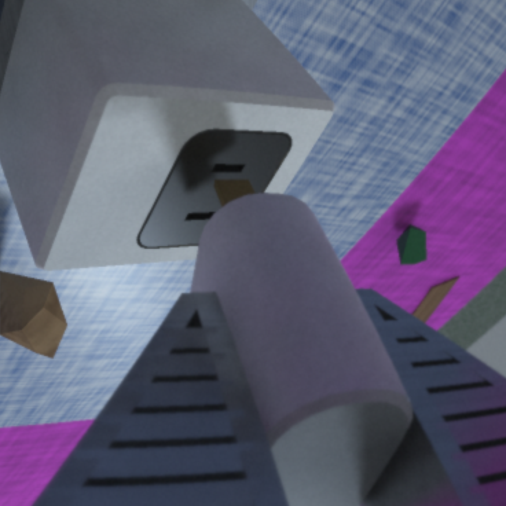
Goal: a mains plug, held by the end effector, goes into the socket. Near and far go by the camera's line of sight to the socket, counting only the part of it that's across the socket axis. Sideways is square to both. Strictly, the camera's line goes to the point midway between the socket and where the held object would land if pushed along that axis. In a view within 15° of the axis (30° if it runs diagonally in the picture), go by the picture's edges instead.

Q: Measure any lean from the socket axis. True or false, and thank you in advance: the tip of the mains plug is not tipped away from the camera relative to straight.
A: False
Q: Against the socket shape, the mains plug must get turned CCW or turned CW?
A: CW
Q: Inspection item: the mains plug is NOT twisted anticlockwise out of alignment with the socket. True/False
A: False
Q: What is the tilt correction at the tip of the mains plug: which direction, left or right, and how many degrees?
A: Left, 5°
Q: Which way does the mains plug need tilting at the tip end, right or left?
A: Left
